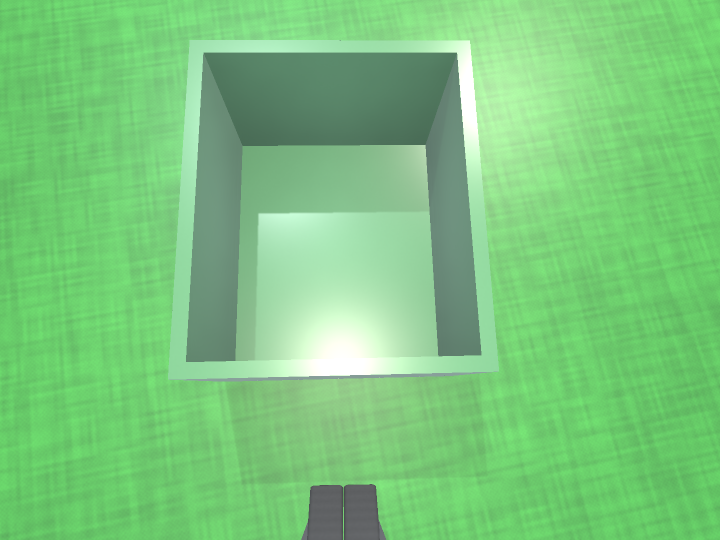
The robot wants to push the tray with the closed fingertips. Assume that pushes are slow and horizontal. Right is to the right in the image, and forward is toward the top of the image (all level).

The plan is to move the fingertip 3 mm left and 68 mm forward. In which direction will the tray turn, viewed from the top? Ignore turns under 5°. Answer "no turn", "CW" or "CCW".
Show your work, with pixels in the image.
The push goes from [343, 493] to [335, 254].
In the image, it goes mostly up.
The center of mass is at [335, 233]. Projected to the push's height, it's at [334, 224].
The push's line passes through the center of mass.
Pushing up, through the center of mass, slides it with almost no turn.
Answer: no turn
